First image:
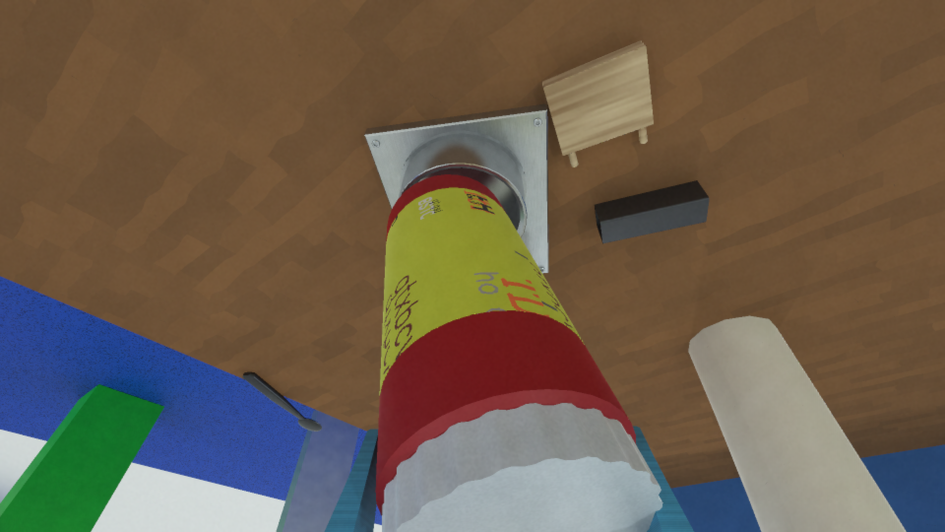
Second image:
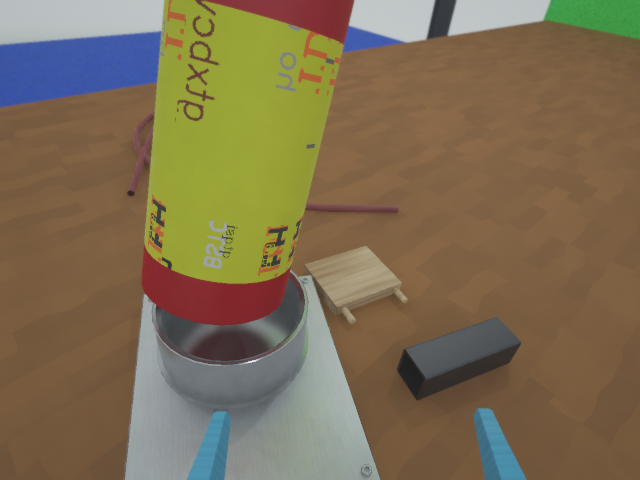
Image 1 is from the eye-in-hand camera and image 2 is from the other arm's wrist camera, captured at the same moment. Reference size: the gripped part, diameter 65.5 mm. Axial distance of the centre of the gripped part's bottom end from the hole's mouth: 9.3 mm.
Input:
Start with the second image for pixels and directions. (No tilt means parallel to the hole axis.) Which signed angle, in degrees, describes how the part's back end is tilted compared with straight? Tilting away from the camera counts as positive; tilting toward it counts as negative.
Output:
+13°
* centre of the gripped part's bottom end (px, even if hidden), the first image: (447, 230)
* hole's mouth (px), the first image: (461, 221)
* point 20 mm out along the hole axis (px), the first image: (460, 245)
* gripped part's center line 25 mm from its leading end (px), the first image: (452, 252)
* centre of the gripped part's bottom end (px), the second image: (215, 285)
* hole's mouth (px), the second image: (232, 300)
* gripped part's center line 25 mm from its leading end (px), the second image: (223, 238)
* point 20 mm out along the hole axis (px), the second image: (230, 270)
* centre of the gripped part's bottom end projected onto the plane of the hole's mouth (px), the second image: (217, 299)
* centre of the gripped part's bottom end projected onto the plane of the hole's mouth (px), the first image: (448, 220)
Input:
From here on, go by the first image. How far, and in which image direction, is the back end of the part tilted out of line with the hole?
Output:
9° to the right
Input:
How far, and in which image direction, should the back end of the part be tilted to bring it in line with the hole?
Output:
9° to the left
